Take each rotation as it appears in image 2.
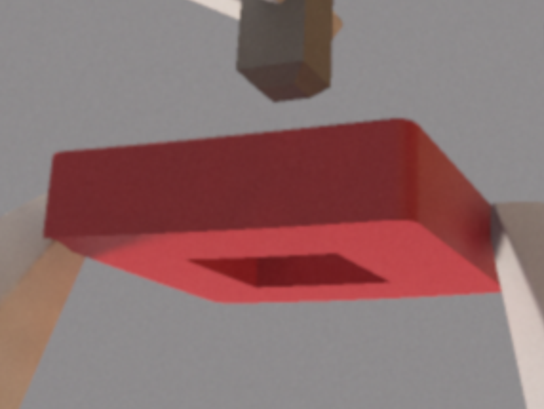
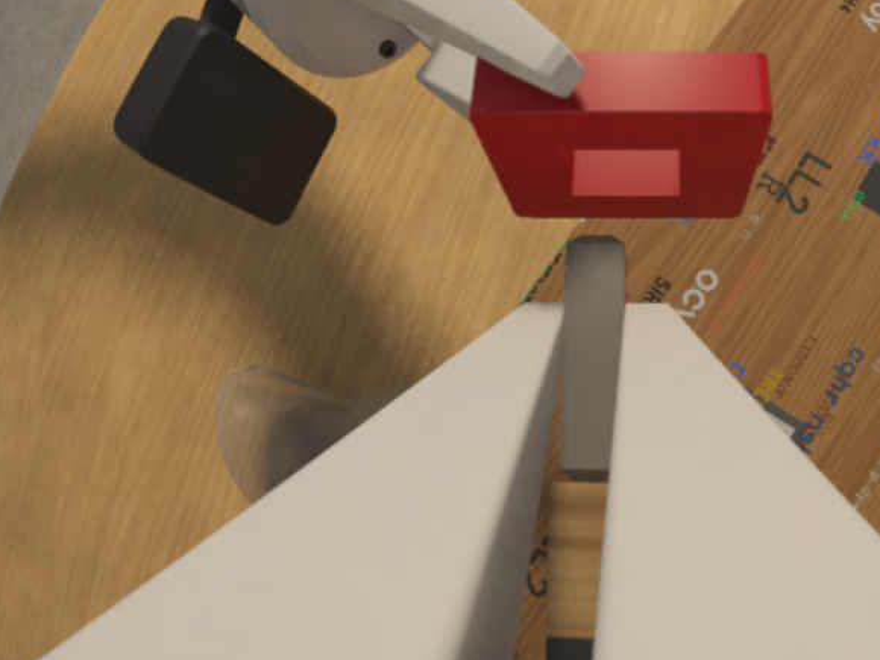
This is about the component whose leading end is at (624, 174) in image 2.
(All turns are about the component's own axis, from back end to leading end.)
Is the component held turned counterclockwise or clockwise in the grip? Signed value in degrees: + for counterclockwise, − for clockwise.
-20
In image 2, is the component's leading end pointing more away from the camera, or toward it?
toward
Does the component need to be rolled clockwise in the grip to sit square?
no
